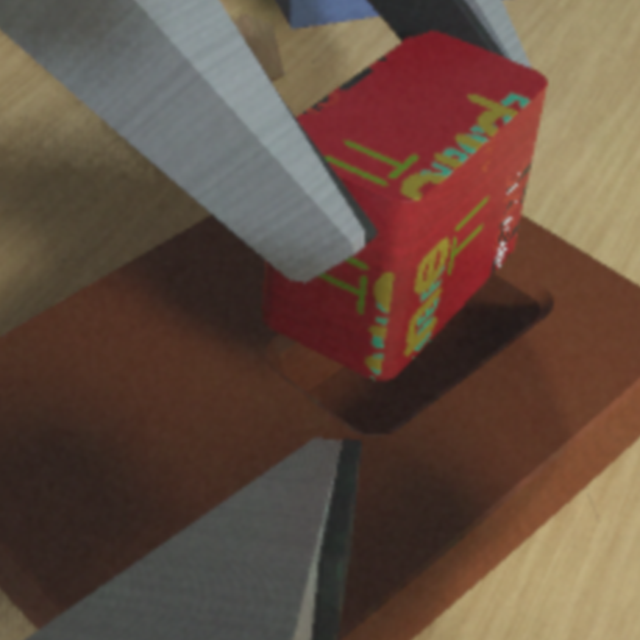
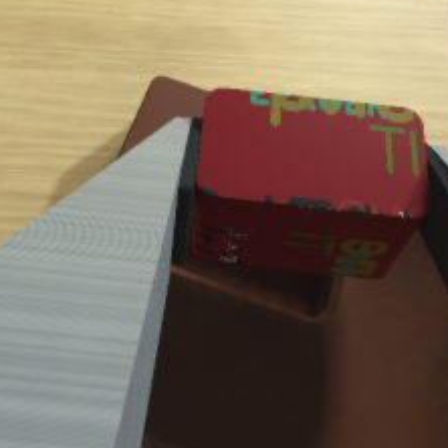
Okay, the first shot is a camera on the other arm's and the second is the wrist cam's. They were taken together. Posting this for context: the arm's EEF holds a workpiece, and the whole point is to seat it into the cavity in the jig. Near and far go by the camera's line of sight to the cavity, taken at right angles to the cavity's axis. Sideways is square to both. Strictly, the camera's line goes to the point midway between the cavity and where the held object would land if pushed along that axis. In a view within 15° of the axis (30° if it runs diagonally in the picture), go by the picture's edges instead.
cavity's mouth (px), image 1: (413, 326)
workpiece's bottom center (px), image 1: (394, 279)
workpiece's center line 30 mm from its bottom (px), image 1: (417, 114)
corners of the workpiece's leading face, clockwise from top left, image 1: (251, 319), (401, 188), (522, 242), (385, 387)
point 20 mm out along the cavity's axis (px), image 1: (420, 233)
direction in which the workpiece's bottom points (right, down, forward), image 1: [-0.12, 0.79, 0.61]
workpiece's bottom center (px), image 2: (291, 218)
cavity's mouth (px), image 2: (249, 237)
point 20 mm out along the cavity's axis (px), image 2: (264, 203)
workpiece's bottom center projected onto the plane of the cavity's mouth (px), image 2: (277, 242)
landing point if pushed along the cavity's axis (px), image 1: (390, 349)
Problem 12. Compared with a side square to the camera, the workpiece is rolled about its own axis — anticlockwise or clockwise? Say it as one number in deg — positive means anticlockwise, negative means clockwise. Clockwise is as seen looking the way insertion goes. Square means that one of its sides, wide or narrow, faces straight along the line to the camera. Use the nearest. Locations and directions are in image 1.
-26
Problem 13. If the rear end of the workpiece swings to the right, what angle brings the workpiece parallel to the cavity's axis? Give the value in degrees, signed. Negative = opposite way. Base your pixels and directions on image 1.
-4
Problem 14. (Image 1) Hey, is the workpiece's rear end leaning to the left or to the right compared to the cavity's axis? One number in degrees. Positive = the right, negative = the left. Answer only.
+4
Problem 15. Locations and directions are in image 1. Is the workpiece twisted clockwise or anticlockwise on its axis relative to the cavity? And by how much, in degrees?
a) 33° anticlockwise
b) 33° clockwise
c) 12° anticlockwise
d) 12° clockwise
c
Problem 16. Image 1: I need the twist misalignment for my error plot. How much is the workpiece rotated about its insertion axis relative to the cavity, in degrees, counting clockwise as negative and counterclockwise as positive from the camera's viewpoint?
12°
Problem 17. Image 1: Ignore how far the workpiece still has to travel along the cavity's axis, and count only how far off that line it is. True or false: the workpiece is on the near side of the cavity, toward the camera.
True
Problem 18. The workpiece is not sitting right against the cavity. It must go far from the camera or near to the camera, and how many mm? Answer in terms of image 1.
Far from the camera, by 5.7 mm.
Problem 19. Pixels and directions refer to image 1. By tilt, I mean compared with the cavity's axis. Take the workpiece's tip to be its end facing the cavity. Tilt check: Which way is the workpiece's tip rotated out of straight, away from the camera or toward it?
The tip is rotated 3° toward the camera.
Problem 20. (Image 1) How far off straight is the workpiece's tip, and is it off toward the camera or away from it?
3°, toward the camera
